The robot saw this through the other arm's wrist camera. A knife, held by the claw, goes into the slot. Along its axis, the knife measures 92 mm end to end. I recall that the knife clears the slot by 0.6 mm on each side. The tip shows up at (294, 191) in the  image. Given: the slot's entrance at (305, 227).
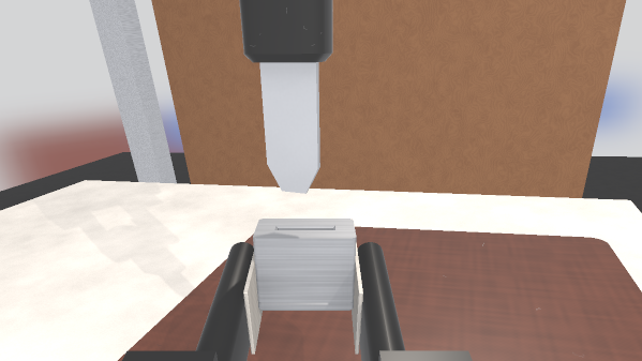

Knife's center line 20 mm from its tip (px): (291, 122)
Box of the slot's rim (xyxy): [276, 226, 333, 229]
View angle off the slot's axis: 68°
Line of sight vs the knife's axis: 73°
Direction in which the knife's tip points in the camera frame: [0.01, 0.88, 0.47]
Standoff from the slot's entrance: 11.0 mm
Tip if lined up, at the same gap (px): (304, 193)
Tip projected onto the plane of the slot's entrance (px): (295, 225)
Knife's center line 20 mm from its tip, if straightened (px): (292, 122)

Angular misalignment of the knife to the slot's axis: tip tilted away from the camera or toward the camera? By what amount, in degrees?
0°

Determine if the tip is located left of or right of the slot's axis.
Left

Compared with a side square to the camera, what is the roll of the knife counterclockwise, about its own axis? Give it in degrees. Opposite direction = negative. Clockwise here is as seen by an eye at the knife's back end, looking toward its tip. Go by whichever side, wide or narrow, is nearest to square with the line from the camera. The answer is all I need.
-25

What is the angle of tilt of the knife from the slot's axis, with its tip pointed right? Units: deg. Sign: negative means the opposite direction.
1

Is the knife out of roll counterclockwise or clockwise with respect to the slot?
Clockwise

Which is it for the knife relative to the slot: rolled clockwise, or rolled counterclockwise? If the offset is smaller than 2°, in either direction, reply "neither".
Clockwise

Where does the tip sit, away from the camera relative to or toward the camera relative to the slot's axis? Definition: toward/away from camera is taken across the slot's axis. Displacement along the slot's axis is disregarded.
Away

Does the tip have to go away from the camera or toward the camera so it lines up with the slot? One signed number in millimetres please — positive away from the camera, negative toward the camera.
-1.8
